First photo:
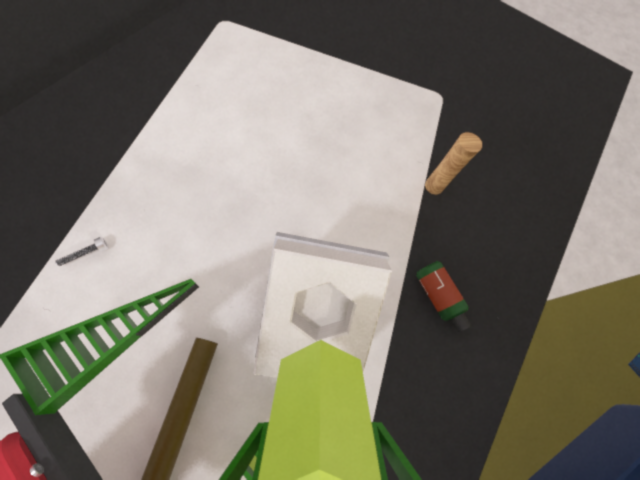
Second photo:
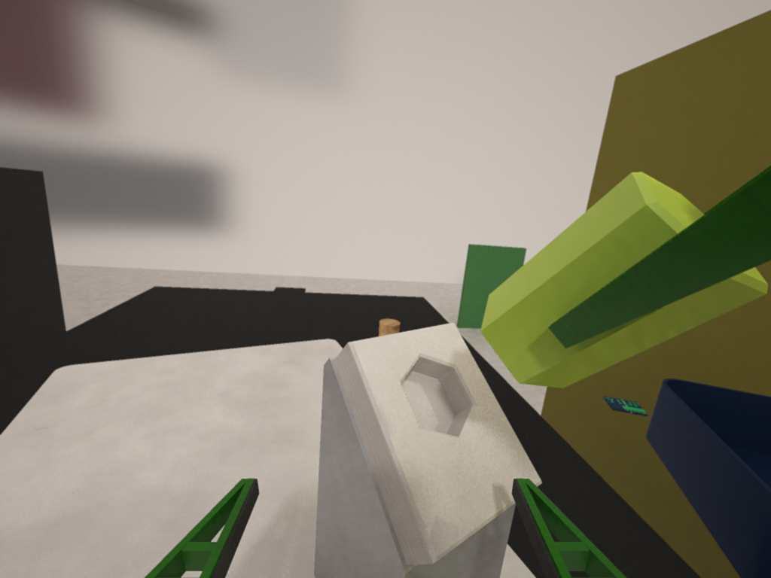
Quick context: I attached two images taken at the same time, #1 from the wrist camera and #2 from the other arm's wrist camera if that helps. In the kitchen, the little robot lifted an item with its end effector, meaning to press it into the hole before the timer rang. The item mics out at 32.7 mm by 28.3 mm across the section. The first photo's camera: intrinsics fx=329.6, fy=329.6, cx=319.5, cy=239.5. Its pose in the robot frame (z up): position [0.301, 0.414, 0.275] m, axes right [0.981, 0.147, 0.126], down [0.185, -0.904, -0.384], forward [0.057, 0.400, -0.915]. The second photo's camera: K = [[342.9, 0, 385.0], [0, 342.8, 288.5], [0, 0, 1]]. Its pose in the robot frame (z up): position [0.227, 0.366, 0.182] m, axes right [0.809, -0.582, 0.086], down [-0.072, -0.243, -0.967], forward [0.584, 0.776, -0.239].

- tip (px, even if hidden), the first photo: (320, 376)
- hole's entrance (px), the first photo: (322, 313)
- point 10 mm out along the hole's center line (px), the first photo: (322, 324)
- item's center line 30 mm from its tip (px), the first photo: (320, 451)
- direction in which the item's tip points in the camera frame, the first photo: [0.01, -0.30, 0.95]
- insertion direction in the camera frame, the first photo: [0.00, -0.30, 0.96]
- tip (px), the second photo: (521, 341)
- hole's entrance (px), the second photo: (439, 393)
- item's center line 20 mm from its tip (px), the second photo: (577, 304)
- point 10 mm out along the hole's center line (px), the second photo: (454, 383)
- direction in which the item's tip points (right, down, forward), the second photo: [-0.44, 0.57, 0.69]
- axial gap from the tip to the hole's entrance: 44.2 mm
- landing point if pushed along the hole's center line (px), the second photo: (438, 395)
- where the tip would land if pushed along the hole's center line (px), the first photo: (320, 314)
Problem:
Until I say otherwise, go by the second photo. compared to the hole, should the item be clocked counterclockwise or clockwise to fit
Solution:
clockwise
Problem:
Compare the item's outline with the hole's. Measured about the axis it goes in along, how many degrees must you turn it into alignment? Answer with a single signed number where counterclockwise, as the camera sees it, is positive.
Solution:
-11 degrees
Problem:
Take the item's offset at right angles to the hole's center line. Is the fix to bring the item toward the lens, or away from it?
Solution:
Away from the lens, 0.9 mm.
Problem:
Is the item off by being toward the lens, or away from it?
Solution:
Toward the lens, 0.9 mm.
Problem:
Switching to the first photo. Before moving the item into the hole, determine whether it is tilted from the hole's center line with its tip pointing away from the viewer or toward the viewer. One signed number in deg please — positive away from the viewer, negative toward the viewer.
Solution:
0
